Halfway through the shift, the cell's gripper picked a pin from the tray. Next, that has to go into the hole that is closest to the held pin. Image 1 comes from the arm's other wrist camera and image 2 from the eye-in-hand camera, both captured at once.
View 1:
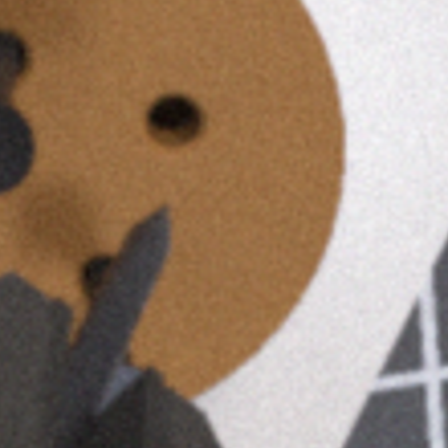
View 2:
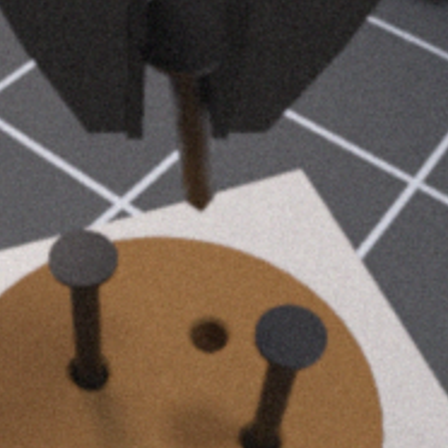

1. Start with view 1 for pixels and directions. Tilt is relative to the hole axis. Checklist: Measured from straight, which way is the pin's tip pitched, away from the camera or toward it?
The tip is pitched 7.2° toward the camera.

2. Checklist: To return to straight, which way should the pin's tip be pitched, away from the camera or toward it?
The tip should be pitched 7.2° away from the camera.

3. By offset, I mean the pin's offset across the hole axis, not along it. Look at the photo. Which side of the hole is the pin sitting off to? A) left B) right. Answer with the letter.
A

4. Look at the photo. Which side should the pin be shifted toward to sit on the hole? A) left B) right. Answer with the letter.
B

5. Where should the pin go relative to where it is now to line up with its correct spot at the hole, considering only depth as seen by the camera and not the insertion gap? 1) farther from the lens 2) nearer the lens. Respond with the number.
1

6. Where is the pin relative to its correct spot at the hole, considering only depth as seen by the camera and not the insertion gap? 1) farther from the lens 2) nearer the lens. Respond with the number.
2

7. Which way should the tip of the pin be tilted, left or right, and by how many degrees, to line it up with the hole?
Left, 18.9 degrees

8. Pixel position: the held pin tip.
x=165, y=206

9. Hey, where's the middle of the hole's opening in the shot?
x=173, y=124

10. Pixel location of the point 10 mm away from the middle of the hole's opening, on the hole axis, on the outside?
x=179, y=152

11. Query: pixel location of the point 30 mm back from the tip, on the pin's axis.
x=72, y=402

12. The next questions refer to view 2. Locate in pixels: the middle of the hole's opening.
x=209, y=335

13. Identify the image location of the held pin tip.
x=200, y=210

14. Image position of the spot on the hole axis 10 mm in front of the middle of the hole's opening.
x=214, y=300

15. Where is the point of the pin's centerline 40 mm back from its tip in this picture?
x=187, y=64

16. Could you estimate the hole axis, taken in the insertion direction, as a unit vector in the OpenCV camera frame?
[-0.01, 0.74, 0.68]

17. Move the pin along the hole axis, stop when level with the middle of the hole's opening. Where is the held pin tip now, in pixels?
x=188, y=335

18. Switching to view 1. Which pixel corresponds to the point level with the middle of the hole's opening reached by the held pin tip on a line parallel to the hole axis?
x=148, y=105
